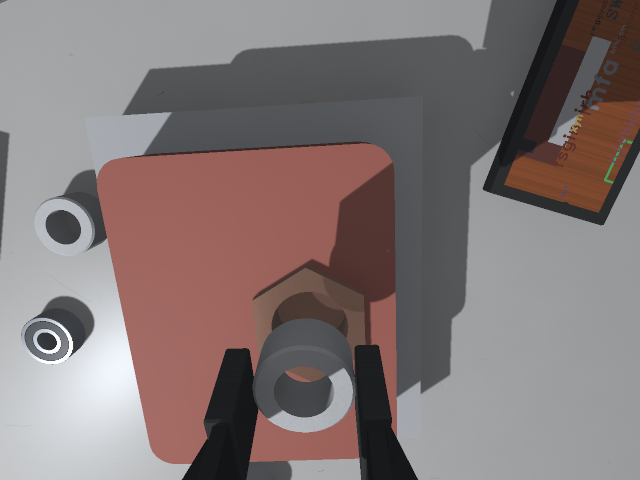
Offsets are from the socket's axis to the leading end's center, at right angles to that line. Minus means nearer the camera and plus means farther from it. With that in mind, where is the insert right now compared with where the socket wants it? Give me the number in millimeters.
-2.3 mm

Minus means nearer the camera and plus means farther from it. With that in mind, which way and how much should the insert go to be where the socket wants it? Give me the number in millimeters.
+2.3 mm

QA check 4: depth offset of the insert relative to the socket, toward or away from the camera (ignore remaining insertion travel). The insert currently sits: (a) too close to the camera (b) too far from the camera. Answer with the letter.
a
